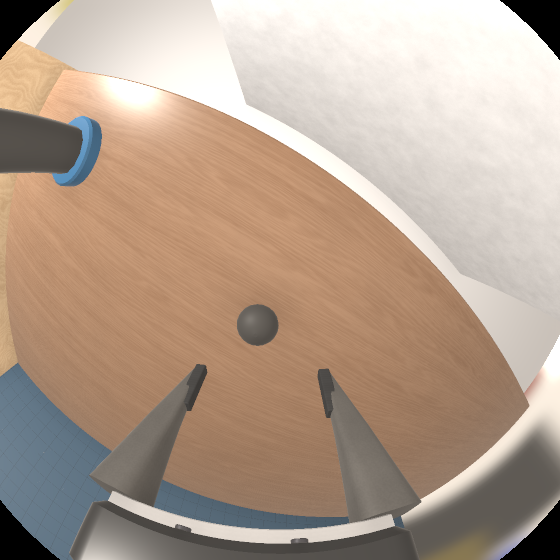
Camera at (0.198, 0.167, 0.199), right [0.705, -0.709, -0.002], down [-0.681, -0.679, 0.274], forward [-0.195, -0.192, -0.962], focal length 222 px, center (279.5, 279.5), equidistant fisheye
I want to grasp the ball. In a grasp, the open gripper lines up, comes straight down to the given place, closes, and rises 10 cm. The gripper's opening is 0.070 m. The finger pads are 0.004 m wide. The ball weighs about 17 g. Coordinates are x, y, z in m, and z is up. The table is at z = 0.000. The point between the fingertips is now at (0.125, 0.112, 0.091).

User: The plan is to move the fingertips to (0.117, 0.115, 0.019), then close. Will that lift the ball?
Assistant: Yes.

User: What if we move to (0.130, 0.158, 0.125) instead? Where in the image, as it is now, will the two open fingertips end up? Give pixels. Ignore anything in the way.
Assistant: (124, 344) and (266, 359)

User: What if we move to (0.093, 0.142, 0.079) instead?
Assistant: (156, 354) and (248, 363)

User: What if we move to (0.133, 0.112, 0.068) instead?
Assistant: (221, 344) and (321, 346)

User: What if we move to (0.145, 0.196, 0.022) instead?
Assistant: (172, 242) and (251, 240)

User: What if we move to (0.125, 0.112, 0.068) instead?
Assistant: (215, 349) and (313, 352)

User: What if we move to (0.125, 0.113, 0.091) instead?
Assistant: (205, 367) and (316, 371)

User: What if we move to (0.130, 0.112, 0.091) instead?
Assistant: (211, 365) and (323, 368)

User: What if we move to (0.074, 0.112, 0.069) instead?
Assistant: (181, 382) and (264, 390)
